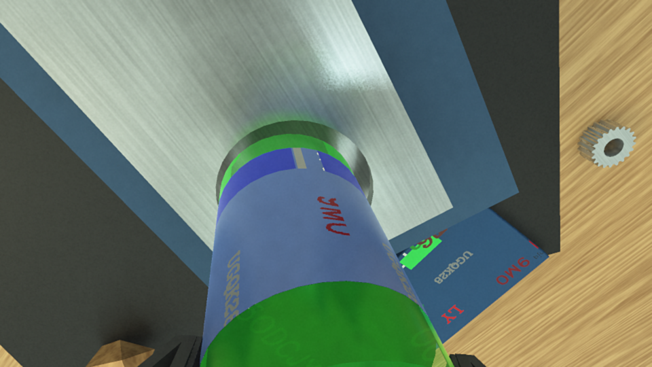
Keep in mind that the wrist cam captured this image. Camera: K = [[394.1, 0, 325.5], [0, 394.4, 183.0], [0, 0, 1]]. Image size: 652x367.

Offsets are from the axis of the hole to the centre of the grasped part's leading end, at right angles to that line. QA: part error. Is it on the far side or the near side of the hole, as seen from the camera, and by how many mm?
Near side, 1.7 mm
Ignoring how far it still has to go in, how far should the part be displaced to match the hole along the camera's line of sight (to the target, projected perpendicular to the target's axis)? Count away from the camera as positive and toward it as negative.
+1.7 mm
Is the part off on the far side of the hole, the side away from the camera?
No
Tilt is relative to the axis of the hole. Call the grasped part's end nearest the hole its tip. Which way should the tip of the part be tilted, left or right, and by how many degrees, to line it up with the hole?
Right, 5 degrees
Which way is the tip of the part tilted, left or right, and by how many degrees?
Left, 5 degrees
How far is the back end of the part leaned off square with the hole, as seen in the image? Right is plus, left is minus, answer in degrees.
5°
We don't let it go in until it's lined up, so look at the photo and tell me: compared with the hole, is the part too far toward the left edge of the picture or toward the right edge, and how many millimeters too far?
Toward the left edge, 2.5 mm
